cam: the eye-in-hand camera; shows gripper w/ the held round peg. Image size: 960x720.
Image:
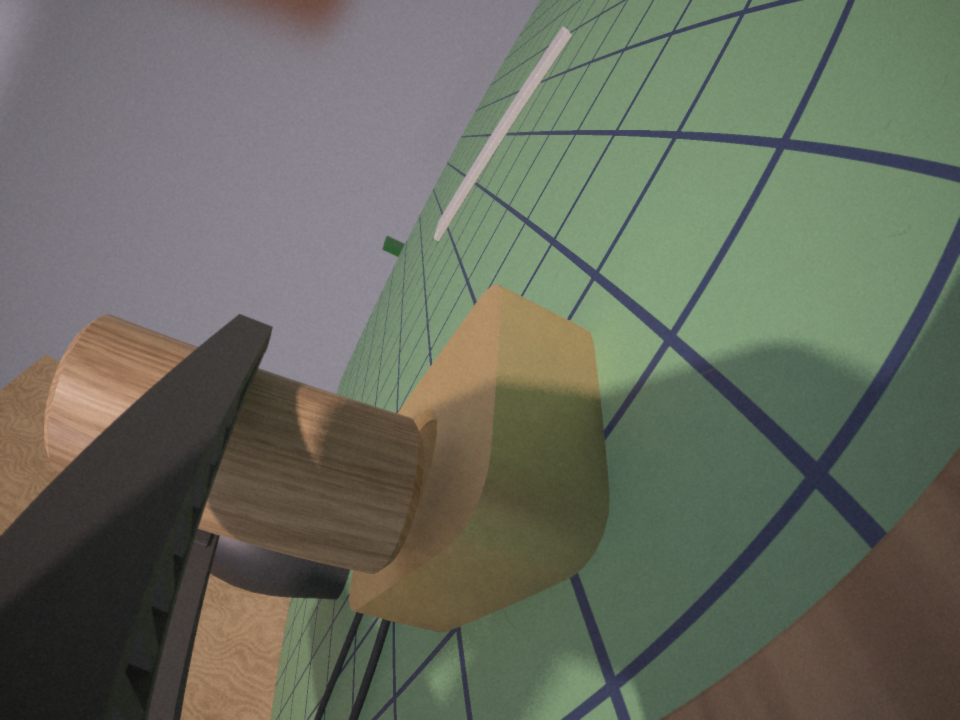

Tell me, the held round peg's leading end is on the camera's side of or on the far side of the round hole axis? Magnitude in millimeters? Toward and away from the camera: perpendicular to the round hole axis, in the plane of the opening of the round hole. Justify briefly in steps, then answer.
Tip at (396, 497), round hole at (402, 481)
Gap along the axis ≈ 4.8 mm
Pushed straight in, it lands at (419, 504)
Its miss has a component of 23.0 px towards the camera
Scale that way ≈ 1.24 px/mm
Offset = 23.0 / 1.24 = 18.5 mm
Answer: 18.5 mm to the camera's side
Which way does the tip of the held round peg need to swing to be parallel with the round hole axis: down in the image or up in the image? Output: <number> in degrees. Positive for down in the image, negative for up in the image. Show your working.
Tip at (396, 497)
50 mm back along its center line: (146, 419)
If it were straight, that would be at (155, 399)
The difference has a component of 21.8 px down in the image
At about 5.37 px/mm, that's 21.8 / 5.37 = 4.1 mm
Its rear end leans asin(4.1 / 50) = 5° that way, so its tip points up in the image
Answer: +5
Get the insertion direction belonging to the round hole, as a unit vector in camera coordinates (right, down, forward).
[0.87, 0.39, 0.30]
